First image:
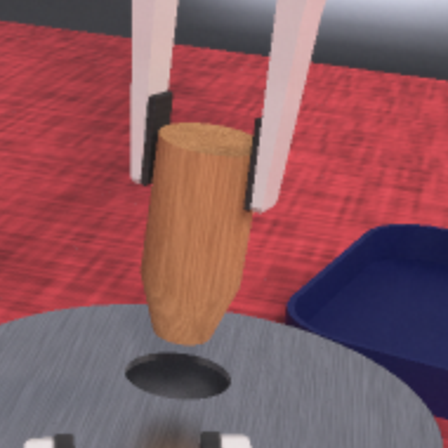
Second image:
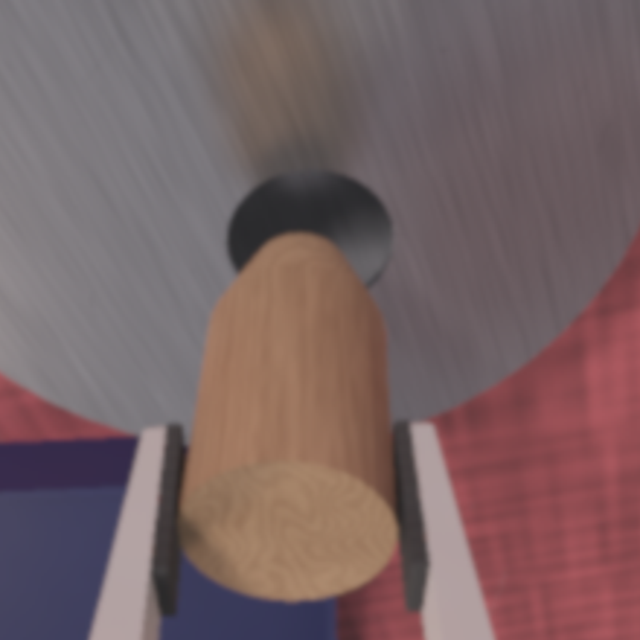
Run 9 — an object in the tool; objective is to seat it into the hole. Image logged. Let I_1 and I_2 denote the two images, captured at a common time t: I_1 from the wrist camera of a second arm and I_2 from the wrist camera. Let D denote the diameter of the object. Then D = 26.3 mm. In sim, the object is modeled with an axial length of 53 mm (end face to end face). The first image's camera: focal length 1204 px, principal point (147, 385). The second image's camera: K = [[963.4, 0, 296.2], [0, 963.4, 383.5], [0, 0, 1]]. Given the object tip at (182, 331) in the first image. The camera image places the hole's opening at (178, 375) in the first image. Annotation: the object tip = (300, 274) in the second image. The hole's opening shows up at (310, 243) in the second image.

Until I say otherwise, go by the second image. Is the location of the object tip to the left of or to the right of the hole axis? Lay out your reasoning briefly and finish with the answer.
Tip at (300, 274), hole at (310, 243)
Gap along the axis ≈ 15.2 mm
Pushed straight in, it lands at (299, 221)
Its miss has a component of 10.4 px left
Scale that way ≈ 5.77 px/mm
Offset = 10.4 / 5.77 = 1.8 mm
Answer: left
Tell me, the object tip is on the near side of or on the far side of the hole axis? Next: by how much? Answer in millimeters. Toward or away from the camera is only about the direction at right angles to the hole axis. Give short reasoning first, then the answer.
The second image: tip at (300, 274), hole at (310, 243)
The first image: tip at (182, 331), hole at (178, 375)
Let g be the gap along the axis, d the offset away from the second image's camera, and s the offset to the right in the second image
s ≈ -1.8 mm
In the second image it looks 4.8 mm out along the axis: 0.57 g + 0.82 d + 0.01 s = 4.8
In the first image it looks 11.6 mm out along the axis: 0.9 g + 0.4 d + 0.17 s = 11.6
Solving: g = 15.4 mm, d = -4.8 mm
Answer: near side, 4.8 mm
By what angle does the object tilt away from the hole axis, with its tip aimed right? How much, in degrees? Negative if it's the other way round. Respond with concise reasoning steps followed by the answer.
Tip at (300, 274)
50 mm back along its center line: (287, 517)
If it were straight, that would be at (309, 519)
The difference has a component of 21.3 px left
At about 8.19 px/mm, that's 21.3 / 8.19 = 2.6 mm
Its back end leans asin(2.6 / 50) = 3° that way, so its tip points right
Answer: +3
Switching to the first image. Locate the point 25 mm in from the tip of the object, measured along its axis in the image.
(195, 244)
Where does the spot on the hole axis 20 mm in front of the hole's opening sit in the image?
(185, 308)
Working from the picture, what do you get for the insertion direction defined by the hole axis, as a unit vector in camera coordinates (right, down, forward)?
[-0.08, 0.89, 0.44]
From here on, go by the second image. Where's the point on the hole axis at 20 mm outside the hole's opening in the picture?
(313, 315)
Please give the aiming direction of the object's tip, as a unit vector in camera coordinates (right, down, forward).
[0.03, -0.68, 0.74]
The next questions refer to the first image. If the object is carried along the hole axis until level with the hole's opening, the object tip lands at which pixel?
(176, 383)
